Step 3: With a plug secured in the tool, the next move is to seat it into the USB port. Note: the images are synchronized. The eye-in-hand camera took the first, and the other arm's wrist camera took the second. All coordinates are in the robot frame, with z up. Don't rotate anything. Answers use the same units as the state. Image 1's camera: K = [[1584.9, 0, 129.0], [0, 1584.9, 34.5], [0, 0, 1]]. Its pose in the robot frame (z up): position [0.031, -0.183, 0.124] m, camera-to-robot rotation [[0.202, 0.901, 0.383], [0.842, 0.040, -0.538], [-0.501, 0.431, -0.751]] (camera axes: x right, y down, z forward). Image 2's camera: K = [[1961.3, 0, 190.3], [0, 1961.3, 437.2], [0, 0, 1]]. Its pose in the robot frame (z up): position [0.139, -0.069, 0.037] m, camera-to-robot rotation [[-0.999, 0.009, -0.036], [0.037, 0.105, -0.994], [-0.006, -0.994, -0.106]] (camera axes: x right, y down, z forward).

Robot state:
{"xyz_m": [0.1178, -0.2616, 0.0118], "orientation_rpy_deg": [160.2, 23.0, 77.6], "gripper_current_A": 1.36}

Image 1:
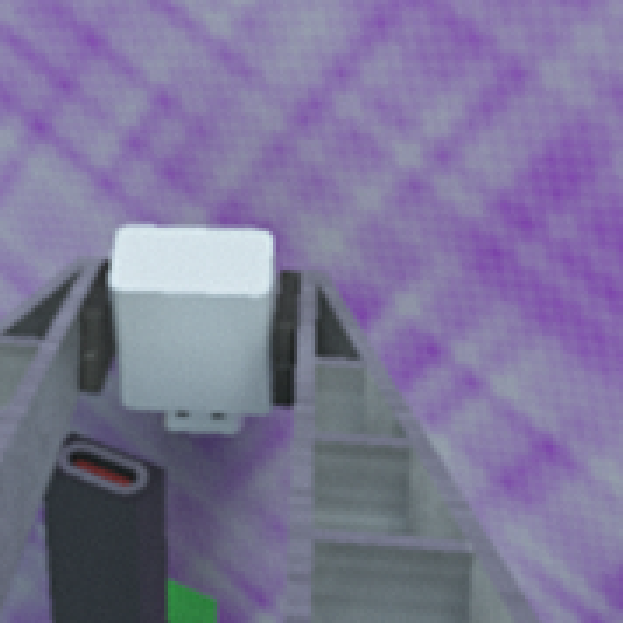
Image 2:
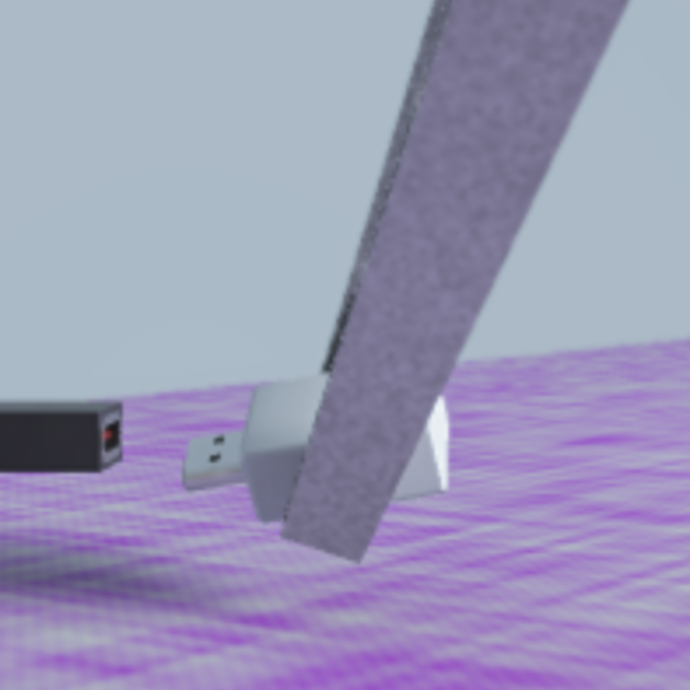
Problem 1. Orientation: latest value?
[160.2, 23.0, 77.6]
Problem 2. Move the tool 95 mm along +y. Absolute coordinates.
[0.1178, -0.1666, 0.0118]
